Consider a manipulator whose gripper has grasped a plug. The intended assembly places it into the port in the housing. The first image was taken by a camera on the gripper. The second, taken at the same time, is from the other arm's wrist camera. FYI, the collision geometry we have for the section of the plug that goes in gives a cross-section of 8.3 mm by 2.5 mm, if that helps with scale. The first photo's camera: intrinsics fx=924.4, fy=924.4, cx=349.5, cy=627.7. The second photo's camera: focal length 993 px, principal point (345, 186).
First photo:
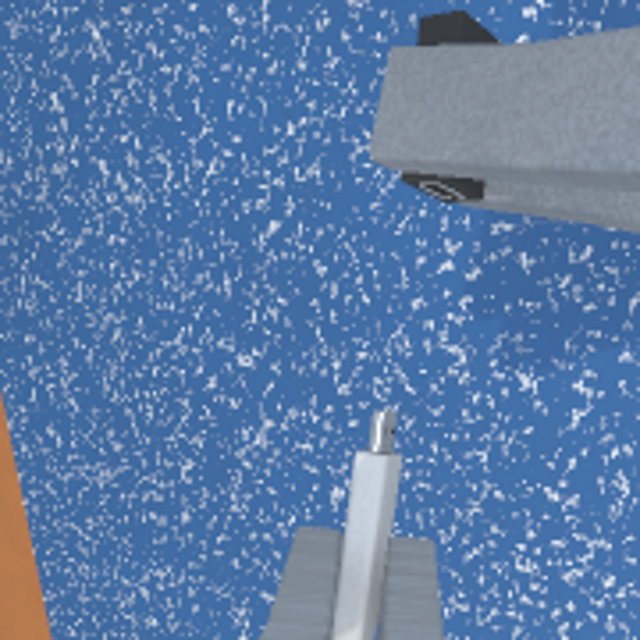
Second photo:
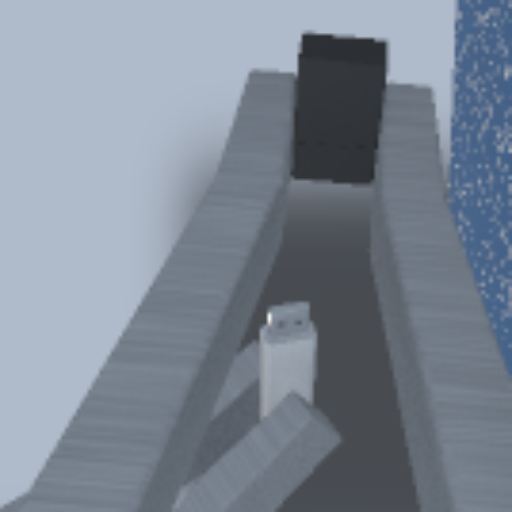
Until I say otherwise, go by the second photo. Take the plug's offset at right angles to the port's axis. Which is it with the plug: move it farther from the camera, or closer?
Move it closer to the camera, 1.8 mm.
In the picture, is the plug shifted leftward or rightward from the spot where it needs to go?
It's shifted leftward.
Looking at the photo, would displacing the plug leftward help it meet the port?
No
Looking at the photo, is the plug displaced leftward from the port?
Yes
